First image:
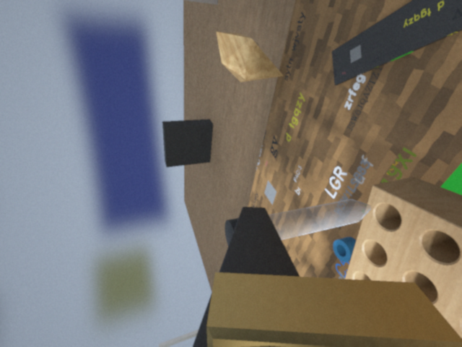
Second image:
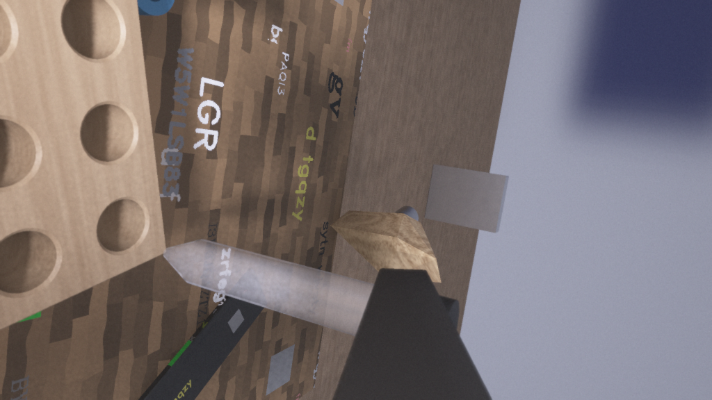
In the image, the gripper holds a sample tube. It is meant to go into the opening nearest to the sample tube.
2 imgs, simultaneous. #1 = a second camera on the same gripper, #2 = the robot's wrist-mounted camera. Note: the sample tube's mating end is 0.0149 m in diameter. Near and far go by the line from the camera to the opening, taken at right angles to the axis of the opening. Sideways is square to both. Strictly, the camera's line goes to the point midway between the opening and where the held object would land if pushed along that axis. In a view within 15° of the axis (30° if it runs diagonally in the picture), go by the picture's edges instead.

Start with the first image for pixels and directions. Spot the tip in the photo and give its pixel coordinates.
[368, 207]

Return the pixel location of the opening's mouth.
[386, 216]

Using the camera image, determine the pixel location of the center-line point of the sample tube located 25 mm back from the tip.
[338, 213]

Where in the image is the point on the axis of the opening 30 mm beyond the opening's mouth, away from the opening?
[353, 226]

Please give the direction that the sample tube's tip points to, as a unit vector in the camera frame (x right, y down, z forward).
[0.94, -0.12, 0.31]

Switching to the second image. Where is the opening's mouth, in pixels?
[124, 226]

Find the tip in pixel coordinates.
[167, 252]

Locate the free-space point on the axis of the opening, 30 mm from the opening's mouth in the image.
[189, 246]

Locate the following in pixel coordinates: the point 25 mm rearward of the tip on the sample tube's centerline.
[226, 269]

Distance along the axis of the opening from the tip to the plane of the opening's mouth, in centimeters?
1.4 cm

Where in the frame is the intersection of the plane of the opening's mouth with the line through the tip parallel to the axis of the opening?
[138, 243]

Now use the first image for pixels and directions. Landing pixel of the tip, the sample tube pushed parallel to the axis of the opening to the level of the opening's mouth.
[383, 203]

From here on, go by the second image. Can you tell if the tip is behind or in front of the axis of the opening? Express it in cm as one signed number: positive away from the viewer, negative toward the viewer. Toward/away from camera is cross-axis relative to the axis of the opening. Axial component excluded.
0.8

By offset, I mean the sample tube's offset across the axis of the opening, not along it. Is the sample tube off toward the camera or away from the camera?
away from the camera

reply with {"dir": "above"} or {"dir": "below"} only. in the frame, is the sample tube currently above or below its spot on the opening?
{"dir": "below"}

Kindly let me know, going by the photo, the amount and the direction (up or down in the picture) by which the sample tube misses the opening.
Down, 4 mm

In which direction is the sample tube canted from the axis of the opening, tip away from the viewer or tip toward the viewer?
toward
